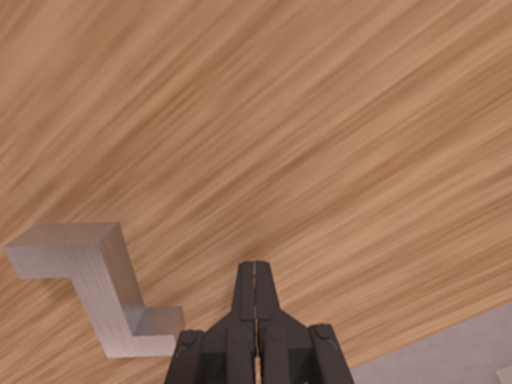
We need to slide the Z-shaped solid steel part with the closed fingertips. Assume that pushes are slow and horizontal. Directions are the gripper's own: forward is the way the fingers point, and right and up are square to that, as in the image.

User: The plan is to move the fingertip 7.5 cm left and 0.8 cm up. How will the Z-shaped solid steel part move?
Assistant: It slides, and turns counterclockwise by about 25° (seen from above).
